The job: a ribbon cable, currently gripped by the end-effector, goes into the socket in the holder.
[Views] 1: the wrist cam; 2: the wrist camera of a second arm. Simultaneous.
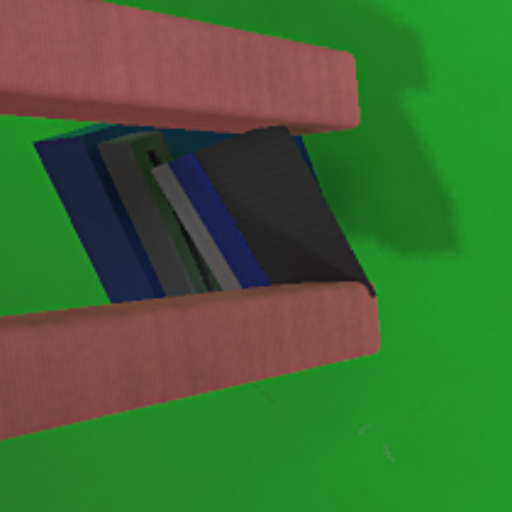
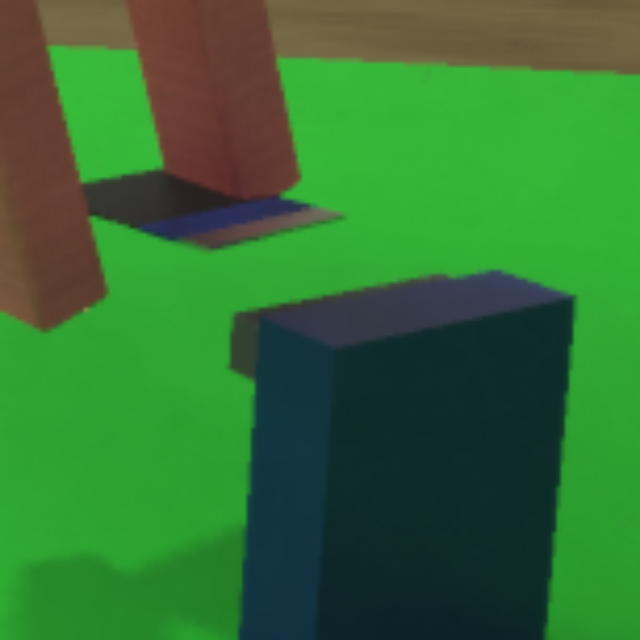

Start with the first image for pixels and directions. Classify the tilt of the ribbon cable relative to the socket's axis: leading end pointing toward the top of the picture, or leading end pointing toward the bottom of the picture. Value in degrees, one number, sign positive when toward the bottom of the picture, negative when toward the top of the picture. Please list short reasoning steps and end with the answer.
Leading end at (201, 250)
20 mm back along its center line: (291, 222)
If it were straight, that would be at (302, 244)
The difference has a component of 22.7 px toward the top of the picture
At about 7.06 px/mm, that's 22.7 / 7.06 = 3.2 mm
Its rear end leans asin(3.2 / 20) = 9° that way, so its leading end points toward the bottom of the picture
Answer: 9
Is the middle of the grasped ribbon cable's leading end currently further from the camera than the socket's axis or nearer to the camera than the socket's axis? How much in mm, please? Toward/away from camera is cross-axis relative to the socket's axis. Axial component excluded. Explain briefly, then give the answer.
The first image: leading end at (201, 250), socket at (187, 232)
The second image: leading end at (278, 232), socket at (337, 319)
Let g be the gap along the axis, d the offset away from the first image's camera, and s the offset downward in the first image
s ≈ 2.9 mm
In the first image it looks 1.5 mm out along the axis: 0.62 g + 0.78 d - 0.01 s = 1.5
In the second image it looks 9.8 mm out along the axis: 0.75 g - 0.45 d - 0.48 s = 9.8
Solving: g = 10.9 mm, d = -6.7 mm
Answer: 6.7 mm nearer
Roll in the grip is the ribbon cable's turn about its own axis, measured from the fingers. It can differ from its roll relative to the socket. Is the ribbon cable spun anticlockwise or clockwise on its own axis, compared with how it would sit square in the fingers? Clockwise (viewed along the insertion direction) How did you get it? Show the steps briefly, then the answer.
Across its leading end, its midline runs from (153, 172) to (245, 324)
Square in the fingers, that would run from (183, 167) to (219, 334)
So it's rolled about 21° anticlockwise
Answer: anticlockwise
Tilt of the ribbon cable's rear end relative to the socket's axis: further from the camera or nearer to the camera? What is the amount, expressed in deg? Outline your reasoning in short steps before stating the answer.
If it were straight, the ribbon cable would be seen about 39° from end-on
It's seen about 36° from end-on
Its rear end leans 39 - 36 = 3° nearer to the camera, so its leading end points further from the camera
Answer: 3° nearer
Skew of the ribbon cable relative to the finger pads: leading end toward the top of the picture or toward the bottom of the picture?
down
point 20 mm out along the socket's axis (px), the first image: (279, 226)
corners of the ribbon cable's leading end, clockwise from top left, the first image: (151, 172), (155, 171), (247, 323), (244, 325)
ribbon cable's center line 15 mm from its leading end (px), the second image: (179, 203)
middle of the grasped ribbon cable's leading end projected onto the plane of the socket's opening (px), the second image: (345, 257)
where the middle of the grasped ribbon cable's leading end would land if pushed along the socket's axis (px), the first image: (150, 253)
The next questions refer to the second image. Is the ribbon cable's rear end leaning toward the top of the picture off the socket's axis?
no
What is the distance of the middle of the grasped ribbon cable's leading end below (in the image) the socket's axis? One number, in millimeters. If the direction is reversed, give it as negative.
-6.9
